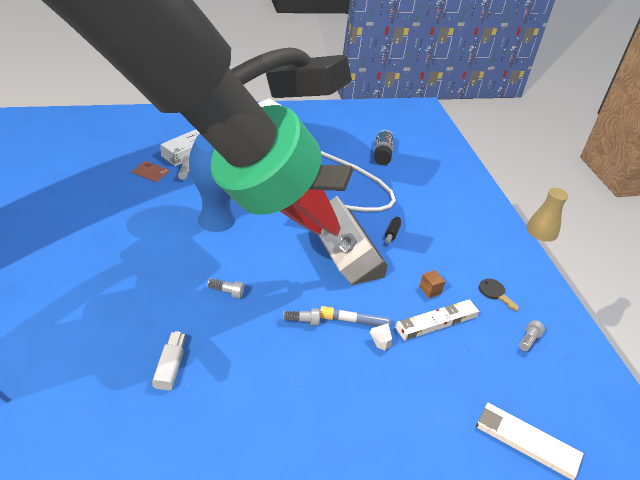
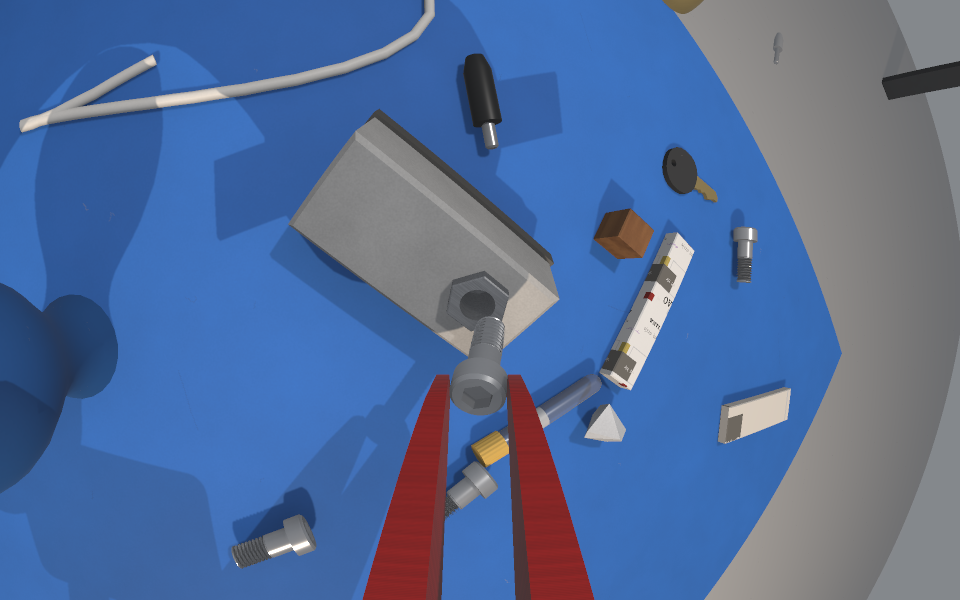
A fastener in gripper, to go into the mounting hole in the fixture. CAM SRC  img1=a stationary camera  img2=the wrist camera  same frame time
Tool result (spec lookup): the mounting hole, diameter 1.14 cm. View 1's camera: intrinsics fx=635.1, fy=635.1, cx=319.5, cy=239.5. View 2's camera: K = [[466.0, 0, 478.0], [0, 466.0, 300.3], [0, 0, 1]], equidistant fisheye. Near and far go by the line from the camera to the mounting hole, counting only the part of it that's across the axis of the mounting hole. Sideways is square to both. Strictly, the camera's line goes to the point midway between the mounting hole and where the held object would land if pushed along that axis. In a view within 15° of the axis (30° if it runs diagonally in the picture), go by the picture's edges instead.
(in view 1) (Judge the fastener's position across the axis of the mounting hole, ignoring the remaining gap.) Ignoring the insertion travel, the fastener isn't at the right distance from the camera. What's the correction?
Move it farther from the camera.
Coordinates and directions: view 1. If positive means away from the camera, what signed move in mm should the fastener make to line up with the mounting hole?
+8 mm
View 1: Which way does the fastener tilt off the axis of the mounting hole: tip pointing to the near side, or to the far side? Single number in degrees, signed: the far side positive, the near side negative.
-5.7
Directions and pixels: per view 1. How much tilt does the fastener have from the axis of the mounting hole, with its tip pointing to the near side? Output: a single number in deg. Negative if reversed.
5.7
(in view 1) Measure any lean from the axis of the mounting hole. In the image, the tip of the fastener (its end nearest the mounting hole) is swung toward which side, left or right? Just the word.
right
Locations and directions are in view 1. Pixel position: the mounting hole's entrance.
[345, 241]
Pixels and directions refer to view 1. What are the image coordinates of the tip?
[346, 247]
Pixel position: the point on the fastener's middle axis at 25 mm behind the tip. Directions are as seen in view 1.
[331, 234]
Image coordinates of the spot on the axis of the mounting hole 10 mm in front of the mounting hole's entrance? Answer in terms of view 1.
[341, 236]
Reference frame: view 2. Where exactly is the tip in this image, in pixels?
[490, 328]
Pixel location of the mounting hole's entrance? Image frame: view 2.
[477, 305]
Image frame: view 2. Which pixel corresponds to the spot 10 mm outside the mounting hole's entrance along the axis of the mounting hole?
[477, 322]
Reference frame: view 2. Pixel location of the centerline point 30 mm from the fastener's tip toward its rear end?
[478, 390]
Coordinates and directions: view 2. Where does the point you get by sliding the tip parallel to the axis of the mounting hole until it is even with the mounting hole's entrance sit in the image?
[490, 325]
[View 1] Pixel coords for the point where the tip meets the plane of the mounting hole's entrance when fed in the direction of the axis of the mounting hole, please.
[346, 248]
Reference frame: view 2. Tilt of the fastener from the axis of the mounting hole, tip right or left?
right
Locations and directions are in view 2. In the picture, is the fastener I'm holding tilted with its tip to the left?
No
